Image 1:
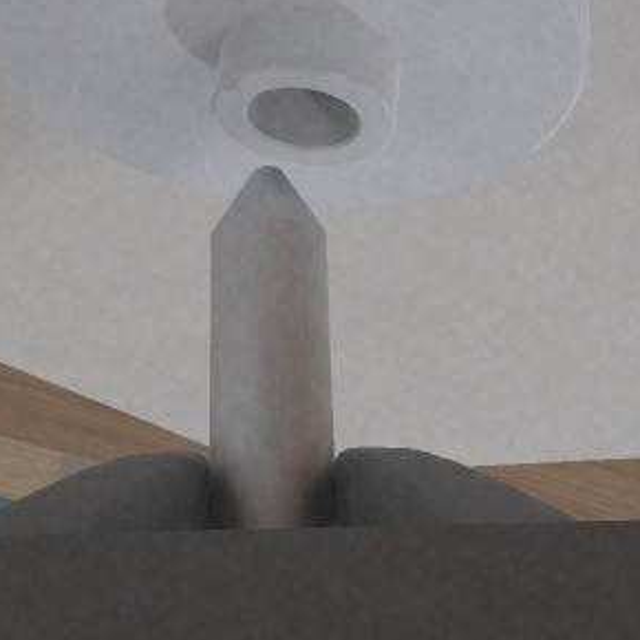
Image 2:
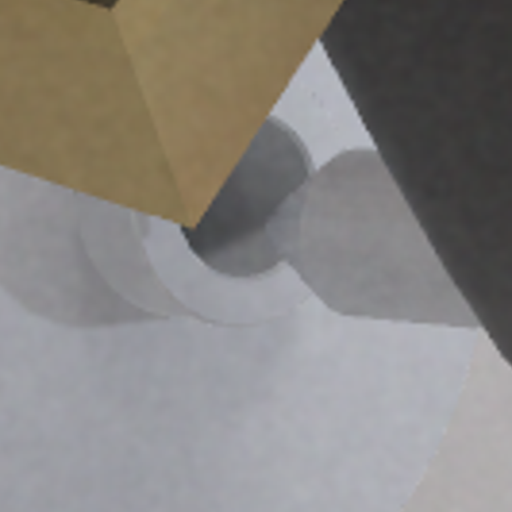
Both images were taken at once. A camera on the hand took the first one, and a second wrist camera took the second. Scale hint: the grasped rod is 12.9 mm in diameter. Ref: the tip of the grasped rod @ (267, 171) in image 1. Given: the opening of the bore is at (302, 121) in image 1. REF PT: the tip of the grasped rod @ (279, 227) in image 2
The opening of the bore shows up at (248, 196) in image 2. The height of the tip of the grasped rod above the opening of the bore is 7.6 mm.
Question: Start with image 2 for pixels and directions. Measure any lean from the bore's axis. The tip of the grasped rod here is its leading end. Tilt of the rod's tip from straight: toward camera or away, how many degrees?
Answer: Toward, 11°

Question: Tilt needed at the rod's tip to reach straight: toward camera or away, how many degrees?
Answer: Away, 11°
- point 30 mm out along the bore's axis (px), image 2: (500, 228)
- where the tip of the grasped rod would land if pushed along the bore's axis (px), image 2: (223, 219)
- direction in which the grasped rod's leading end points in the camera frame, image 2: [-0.87, -0.09, 0.49]
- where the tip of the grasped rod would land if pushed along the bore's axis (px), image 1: (276, 115)
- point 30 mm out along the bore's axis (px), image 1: (266, 363)

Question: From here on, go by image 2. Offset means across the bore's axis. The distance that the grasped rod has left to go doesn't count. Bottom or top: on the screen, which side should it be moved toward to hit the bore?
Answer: top

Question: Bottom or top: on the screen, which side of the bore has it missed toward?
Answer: bottom
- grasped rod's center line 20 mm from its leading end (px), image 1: (270, 344)

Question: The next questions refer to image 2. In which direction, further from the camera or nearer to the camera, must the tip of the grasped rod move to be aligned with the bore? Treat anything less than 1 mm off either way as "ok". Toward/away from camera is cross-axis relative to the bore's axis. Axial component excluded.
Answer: further

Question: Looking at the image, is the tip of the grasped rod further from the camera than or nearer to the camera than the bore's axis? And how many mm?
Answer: 2.3 mm nearer
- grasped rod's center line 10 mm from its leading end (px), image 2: (379, 234)
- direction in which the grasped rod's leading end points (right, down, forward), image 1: [-0.02, -0.93, 0.37]
